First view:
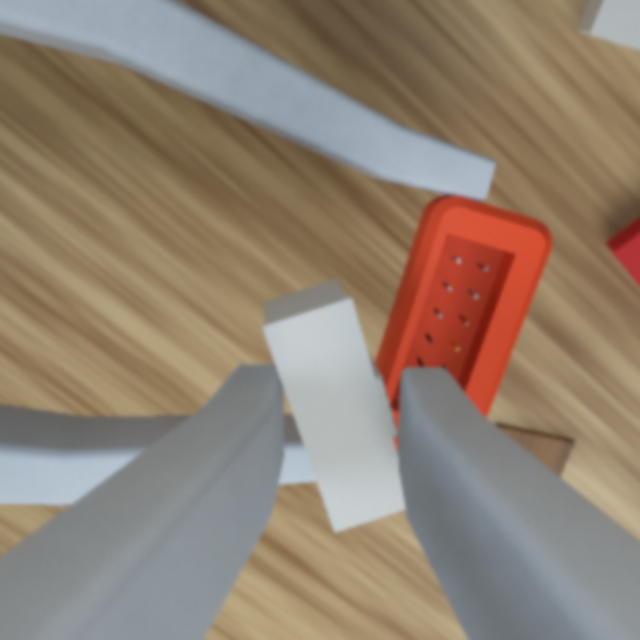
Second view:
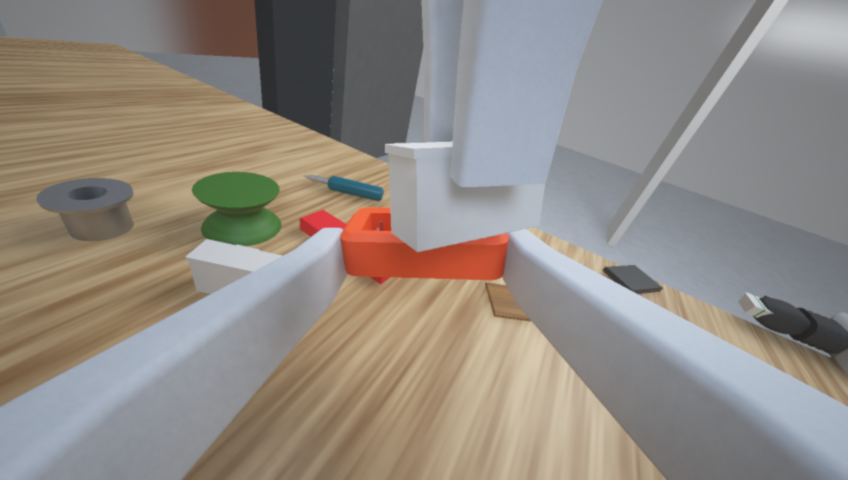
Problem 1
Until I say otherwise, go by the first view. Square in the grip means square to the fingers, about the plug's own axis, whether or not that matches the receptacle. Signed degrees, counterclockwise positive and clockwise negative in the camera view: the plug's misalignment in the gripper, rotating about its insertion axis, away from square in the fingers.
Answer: 17.6°
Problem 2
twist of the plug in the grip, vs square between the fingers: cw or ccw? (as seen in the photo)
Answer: ccw
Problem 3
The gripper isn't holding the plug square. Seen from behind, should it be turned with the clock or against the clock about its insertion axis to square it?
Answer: It should be turned with the clock.
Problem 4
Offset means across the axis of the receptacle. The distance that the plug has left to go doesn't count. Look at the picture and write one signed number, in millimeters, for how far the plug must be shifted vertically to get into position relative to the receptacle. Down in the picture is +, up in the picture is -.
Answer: -7.8 mm
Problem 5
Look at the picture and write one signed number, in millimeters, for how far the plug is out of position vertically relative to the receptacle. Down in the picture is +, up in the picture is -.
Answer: +7.8 mm
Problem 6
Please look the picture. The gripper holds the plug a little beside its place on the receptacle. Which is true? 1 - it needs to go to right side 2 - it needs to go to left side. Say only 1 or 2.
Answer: 1
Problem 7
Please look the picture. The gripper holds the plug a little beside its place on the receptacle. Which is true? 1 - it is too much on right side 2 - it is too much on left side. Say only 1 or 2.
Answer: 2
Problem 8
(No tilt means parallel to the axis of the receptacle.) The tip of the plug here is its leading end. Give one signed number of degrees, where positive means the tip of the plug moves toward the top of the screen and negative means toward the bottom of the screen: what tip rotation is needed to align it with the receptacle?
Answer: -2.3
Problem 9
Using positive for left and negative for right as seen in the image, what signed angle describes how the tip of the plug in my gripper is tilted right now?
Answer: 7.2°
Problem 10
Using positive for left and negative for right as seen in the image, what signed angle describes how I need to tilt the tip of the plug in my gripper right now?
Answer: -7.2°
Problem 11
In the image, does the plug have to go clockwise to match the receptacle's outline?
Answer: Yes.
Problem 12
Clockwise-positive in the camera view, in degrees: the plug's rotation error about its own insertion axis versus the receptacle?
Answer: -32.9°
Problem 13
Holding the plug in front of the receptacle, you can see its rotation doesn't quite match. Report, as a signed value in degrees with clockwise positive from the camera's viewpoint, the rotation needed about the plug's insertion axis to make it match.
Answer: +32.9 degrees
